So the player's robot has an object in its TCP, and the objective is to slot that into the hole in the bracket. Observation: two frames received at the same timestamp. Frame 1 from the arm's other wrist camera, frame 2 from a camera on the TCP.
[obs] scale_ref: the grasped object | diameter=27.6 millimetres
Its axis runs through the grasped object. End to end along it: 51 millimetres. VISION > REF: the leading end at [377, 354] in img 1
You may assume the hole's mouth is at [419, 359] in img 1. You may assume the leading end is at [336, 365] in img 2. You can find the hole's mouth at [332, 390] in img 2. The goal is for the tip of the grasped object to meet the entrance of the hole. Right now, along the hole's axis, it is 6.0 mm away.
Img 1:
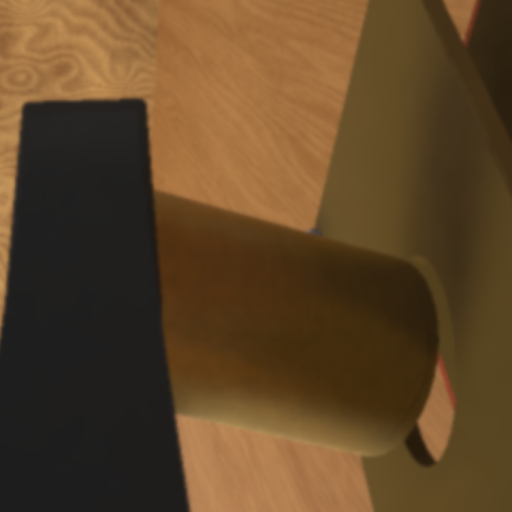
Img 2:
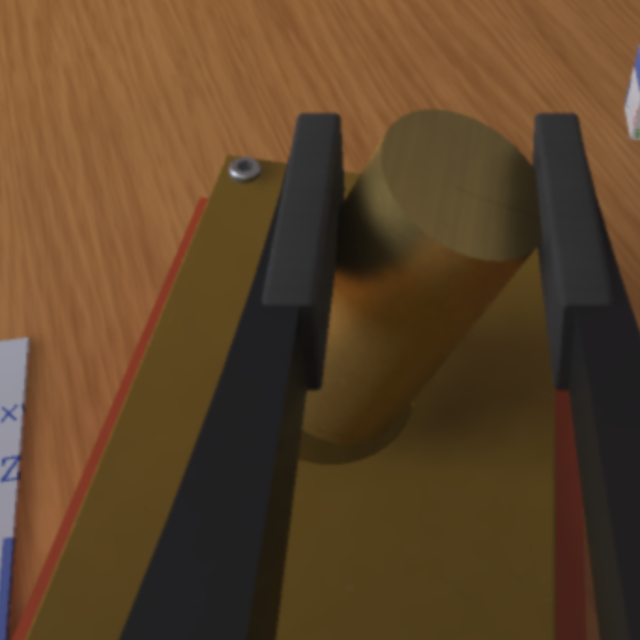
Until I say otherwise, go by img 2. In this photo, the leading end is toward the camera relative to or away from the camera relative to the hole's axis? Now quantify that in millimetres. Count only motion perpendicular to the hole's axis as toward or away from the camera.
Away, 0.3 mm
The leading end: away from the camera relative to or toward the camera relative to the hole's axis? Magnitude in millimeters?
Away, 0.3 mm
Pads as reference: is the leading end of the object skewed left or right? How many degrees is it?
Left, 25 degrees
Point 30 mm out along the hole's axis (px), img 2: [342, 266]
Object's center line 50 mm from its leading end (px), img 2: [464, 183]
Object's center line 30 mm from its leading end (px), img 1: [188, 306]
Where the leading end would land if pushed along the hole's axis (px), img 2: [334, 388]
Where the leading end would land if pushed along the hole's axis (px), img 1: [419, 355]
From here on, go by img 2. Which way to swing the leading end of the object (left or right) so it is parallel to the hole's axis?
Right
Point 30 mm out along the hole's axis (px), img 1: [208, 352]
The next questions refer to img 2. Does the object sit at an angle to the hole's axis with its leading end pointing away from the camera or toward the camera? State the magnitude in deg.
Away, 6 degrees
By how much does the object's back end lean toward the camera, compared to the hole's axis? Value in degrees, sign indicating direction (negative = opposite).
6
